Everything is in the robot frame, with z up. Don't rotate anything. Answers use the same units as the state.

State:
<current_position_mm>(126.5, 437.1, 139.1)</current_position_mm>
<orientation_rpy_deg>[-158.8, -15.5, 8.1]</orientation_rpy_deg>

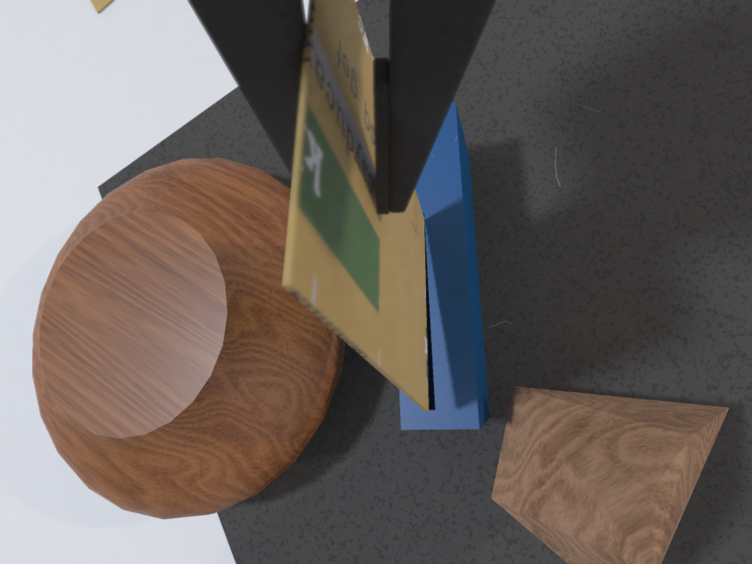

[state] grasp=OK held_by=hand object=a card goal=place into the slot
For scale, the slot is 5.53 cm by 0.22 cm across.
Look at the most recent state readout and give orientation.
[-158.8, -15.5, 8.1]

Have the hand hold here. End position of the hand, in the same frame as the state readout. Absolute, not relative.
(126.5, 437.1, 139.1)
